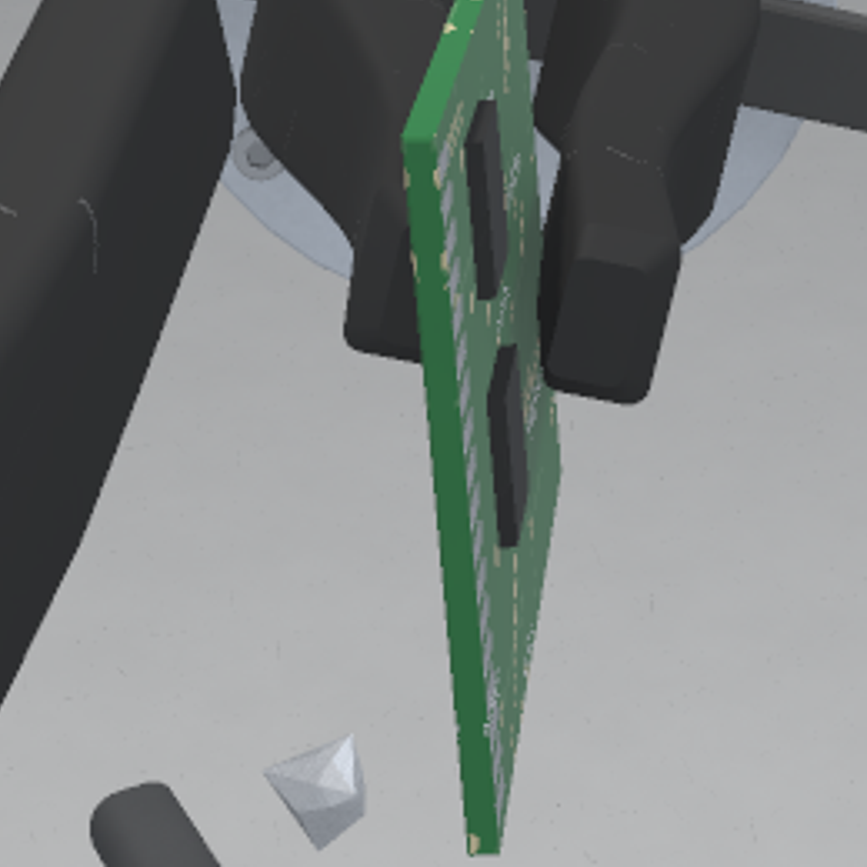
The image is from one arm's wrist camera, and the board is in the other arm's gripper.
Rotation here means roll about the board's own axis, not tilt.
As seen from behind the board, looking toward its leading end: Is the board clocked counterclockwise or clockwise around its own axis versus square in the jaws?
clockwise
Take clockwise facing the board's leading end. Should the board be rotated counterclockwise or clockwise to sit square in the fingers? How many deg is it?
clockwise, 18 degrees
